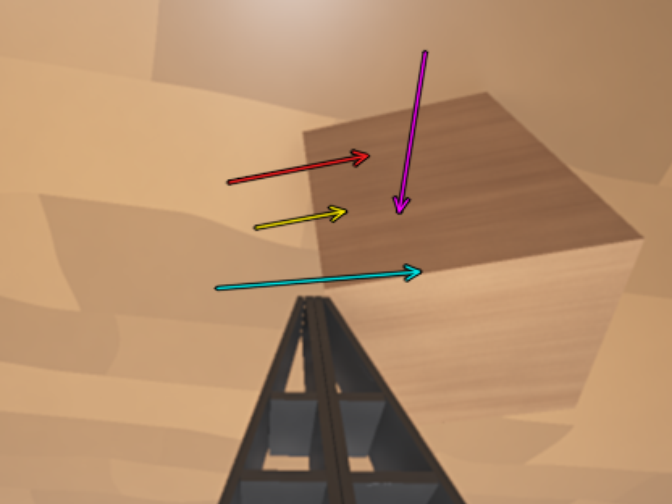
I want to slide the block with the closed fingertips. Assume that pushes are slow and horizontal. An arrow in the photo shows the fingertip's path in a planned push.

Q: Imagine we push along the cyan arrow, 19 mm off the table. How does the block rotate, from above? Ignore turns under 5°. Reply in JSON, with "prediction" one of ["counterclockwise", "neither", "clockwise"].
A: {"prediction": "counterclockwise"}
